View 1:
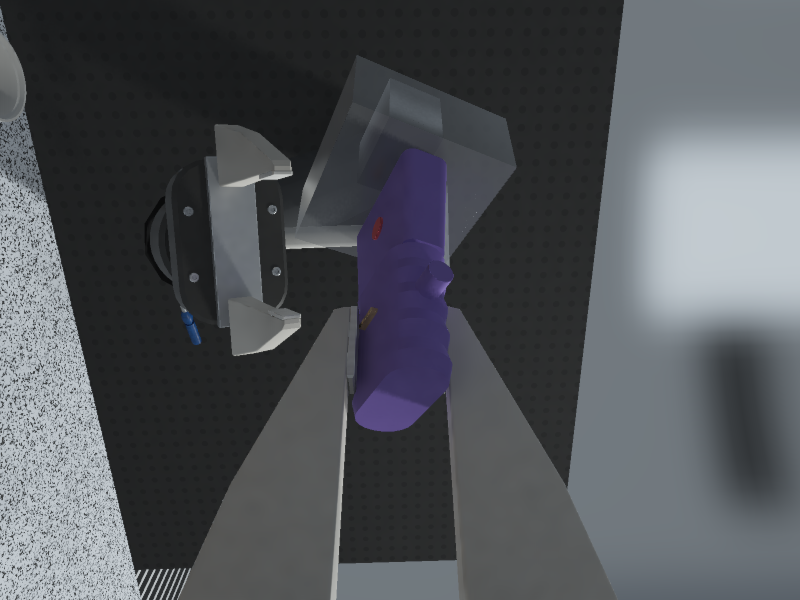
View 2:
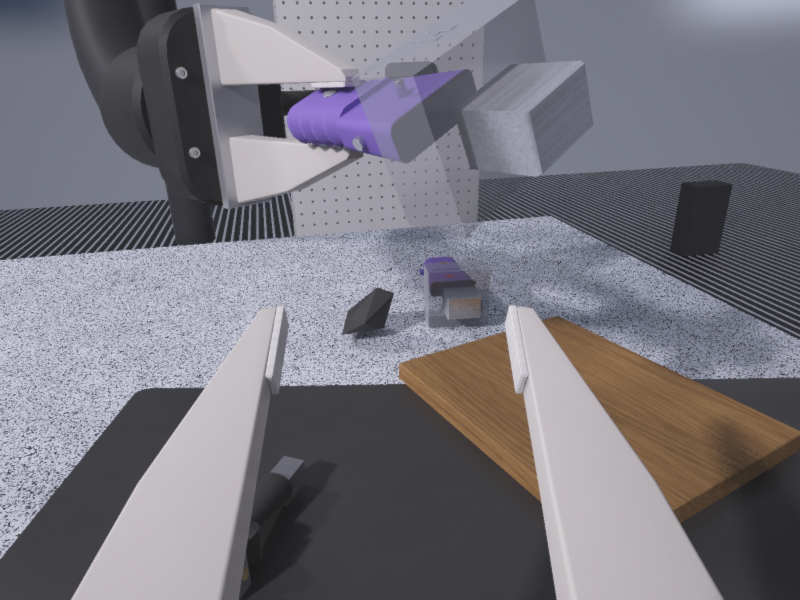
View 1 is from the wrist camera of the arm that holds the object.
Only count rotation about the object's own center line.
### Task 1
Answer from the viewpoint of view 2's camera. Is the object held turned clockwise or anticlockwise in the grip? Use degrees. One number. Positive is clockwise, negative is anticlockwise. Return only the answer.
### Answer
-24

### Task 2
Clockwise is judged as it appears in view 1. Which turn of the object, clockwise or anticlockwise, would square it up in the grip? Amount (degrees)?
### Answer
24 degrees anticlockwise

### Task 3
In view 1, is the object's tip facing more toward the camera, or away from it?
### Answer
Away

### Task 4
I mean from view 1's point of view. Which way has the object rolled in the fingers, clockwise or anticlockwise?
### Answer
Clockwise
